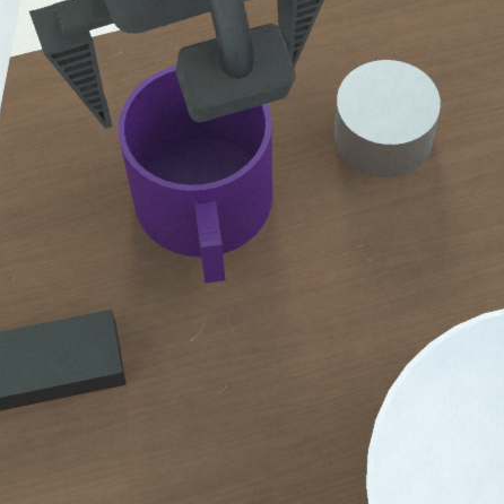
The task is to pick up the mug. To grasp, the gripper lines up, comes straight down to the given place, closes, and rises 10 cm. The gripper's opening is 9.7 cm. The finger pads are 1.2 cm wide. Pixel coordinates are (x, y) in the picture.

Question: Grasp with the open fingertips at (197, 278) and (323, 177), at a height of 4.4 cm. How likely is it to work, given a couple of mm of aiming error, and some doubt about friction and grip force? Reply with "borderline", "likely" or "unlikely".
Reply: likely
